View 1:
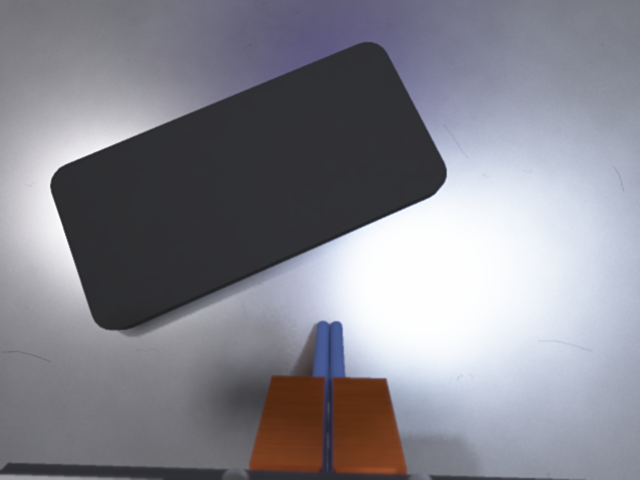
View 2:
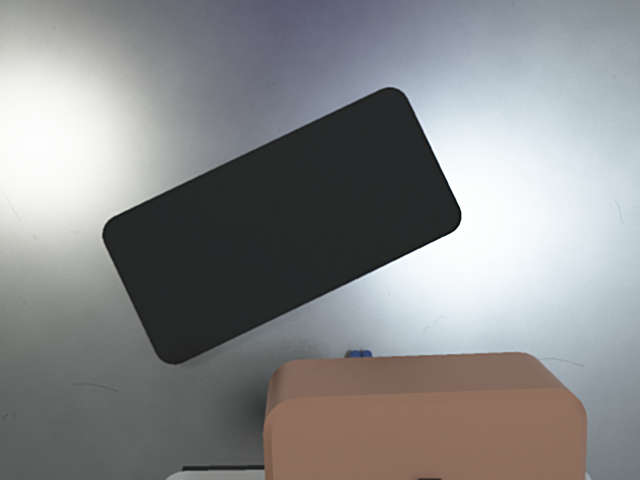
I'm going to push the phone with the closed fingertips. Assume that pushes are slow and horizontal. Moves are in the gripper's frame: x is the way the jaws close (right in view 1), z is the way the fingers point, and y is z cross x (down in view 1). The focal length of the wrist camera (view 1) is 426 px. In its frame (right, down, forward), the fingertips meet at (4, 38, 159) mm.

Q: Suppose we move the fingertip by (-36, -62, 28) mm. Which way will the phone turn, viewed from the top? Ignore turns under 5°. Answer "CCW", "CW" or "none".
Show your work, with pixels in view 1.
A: The push goes from (329, 340) to (243, 167).
In view 1, it goes mostly up.
The center of mass is at (249, 181).
The push's line passes through the center of mass.
Pushing up, through the center of mass, slides it with almost no turn.
Answer: none
